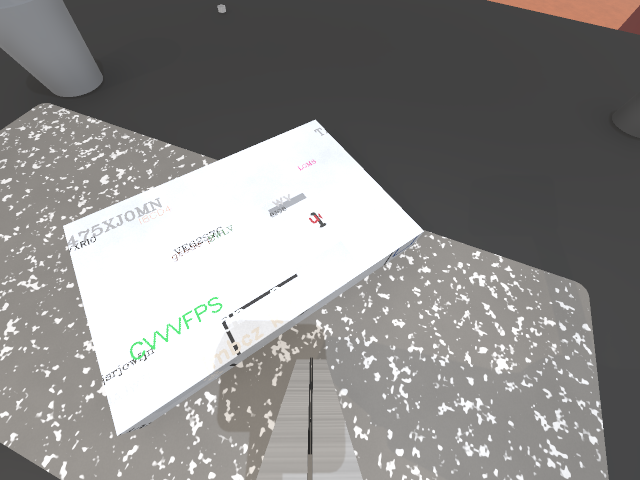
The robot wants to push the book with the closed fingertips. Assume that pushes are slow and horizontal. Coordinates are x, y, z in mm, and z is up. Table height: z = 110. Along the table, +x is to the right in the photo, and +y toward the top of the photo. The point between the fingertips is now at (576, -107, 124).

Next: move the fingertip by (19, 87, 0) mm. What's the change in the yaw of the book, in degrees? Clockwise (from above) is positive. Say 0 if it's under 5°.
-23
